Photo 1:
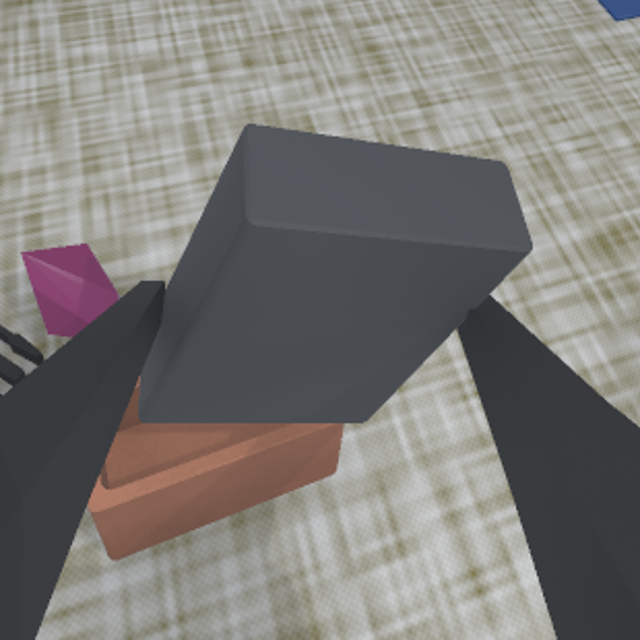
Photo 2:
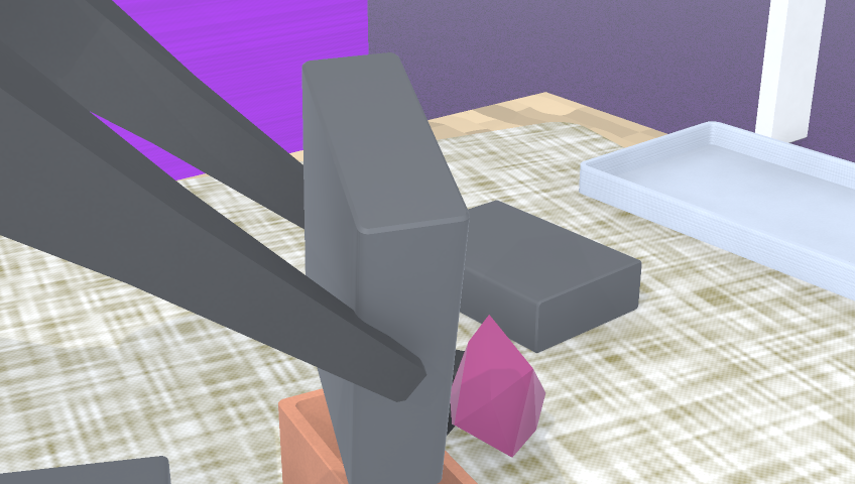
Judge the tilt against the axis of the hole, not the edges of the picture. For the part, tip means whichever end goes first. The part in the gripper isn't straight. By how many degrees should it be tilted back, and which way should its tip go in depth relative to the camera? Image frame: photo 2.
18°, tip toward the camera
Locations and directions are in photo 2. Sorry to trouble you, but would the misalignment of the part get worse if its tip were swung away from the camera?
Yes
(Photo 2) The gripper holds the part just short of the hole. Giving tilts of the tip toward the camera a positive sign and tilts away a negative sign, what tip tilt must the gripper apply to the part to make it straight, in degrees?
+18°
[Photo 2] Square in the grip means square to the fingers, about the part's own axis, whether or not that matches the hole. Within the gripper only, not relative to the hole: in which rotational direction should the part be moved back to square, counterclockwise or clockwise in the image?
Clockwise
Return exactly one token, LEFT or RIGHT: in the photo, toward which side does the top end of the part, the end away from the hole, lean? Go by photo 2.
RIGHT
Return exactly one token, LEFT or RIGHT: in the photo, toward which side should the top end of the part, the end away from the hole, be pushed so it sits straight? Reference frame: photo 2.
LEFT
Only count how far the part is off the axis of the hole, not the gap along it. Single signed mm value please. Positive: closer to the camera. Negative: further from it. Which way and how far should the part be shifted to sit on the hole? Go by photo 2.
-12.4
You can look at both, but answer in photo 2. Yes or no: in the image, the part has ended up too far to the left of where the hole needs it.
Yes
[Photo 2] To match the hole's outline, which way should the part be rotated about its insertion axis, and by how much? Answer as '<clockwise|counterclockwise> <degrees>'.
counterclockwise 12
